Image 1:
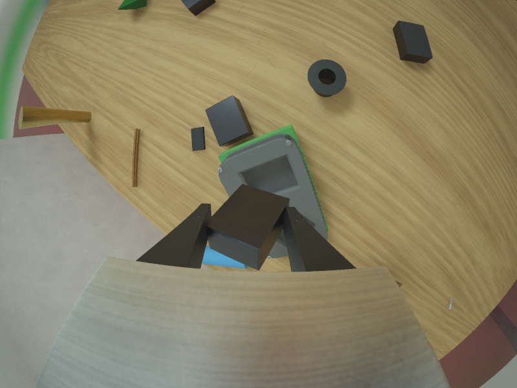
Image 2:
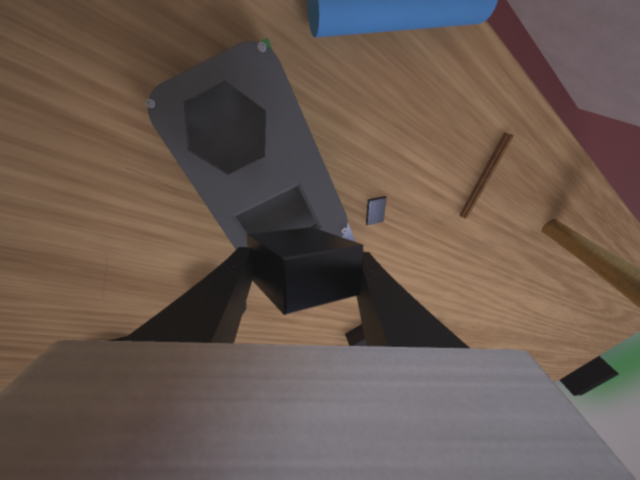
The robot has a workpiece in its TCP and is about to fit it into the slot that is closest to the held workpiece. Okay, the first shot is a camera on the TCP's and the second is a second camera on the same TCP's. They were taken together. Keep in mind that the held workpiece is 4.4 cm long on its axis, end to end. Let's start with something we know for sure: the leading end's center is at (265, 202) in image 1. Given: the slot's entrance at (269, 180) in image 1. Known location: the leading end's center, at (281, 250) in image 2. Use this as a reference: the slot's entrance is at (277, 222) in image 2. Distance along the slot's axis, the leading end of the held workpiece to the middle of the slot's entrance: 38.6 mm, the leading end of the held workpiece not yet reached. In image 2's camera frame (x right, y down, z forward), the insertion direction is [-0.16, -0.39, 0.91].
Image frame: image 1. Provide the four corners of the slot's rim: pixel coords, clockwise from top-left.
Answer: (240, 174), (286, 156), (298, 186), (254, 201)

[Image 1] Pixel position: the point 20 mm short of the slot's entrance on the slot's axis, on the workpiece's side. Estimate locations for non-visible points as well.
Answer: (268, 191)

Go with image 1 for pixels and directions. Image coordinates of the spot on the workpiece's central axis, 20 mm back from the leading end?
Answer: (251, 221)

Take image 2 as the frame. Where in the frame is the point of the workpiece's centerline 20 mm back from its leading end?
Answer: (298, 261)

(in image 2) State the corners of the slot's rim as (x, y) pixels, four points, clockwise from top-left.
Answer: (235, 217), (297, 186), (317, 226), (259, 255)

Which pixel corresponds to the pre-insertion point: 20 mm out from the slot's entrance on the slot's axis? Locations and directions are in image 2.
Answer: (278, 234)

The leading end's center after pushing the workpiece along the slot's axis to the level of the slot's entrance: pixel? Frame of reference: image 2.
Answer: (278, 224)

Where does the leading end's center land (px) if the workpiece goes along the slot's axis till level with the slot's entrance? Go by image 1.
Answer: (269, 178)

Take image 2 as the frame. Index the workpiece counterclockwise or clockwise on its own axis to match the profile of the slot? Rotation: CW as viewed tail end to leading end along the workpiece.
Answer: Counterclockwise

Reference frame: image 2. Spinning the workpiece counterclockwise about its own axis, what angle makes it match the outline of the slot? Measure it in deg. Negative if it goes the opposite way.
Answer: 27

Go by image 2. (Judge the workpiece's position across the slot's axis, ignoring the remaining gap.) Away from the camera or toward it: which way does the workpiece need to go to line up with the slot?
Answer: toward

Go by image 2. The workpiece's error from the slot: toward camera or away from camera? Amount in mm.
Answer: Away from camera, 1.5 mm.

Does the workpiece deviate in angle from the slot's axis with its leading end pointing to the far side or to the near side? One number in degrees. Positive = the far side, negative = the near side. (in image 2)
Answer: 9

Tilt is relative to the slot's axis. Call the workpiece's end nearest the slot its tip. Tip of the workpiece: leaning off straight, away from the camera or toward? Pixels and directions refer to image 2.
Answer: Away

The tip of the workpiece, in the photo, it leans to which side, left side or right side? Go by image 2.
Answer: left
